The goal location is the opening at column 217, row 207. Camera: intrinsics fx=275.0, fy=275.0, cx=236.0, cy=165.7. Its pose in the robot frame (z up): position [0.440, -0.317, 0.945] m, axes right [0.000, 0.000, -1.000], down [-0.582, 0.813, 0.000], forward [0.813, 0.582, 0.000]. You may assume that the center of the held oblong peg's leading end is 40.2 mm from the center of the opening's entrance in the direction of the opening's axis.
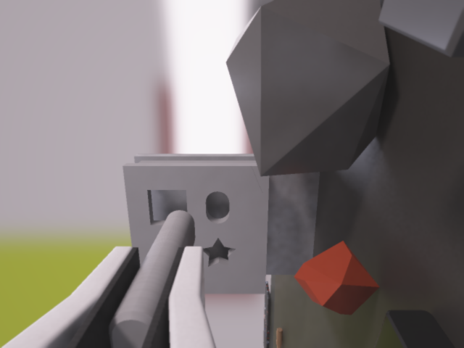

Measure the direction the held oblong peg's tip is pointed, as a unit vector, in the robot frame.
[0.94, 0.34, 0.00]

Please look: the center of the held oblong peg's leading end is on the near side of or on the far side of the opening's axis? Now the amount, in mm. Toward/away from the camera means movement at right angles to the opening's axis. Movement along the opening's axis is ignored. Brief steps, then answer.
Tip at (181, 228), opening at (217, 207)
Gap along the axis ≈ 40.2 mm
Pushed straight in, it lands at (195, 194)
Its miss has a component of 7.5 px to the near side
Scale that way ≈ 1.64 px/mm
Offset = 7.5 / 1.64 = 4.6 mm
Answer: 4.6 mm to the near side

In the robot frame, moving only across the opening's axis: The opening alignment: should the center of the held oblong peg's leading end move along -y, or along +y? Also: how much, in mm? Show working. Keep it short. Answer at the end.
Move right ≈ 14.2 mm, along [-0.09, 0.25, -0.96]
Move to the far side ≈ 4.6 mm, along [-0.33, 0.90, 0.27]
y: 14.2 × 0.25 + 4.6 × 0.9 = 7.7 mm
Answer: 7.7 mm +y

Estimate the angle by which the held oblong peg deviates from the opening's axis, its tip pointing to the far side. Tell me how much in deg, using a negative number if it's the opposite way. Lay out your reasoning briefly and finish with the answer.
If it were straight, the held oblong peg would be seen about 30° from end-on
It's seen about 30° from end-on
Its rear end leans 30 - 30 = 0°
Answer: 0

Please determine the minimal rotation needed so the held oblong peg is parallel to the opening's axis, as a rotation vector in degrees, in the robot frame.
[0, 0, 0]

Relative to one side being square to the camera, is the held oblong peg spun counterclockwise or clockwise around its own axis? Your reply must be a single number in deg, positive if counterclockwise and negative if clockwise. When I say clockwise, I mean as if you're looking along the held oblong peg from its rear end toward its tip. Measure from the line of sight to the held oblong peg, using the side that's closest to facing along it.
22

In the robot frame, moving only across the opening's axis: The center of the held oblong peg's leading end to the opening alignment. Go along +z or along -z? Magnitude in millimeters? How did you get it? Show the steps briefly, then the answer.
Move right ≈ 14.2 mm, along [-0.09, 0.25, -0.96]
Move to the far side ≈ 4.6 mm, along [-0.33, 0.90, 0.27]
z: 14.2 × -0.96 + 4.6 × 0.27 = -12.4 mm
Answer: 12.4 mm -z

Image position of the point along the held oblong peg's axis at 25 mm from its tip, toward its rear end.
(166, 265)

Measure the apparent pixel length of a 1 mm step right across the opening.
1.8

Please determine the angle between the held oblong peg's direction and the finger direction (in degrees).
0

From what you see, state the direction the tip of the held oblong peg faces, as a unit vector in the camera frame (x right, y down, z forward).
[0.00, -0.27, 0.96]

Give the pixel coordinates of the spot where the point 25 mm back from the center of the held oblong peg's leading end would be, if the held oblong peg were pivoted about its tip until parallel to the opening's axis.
(166, 265)
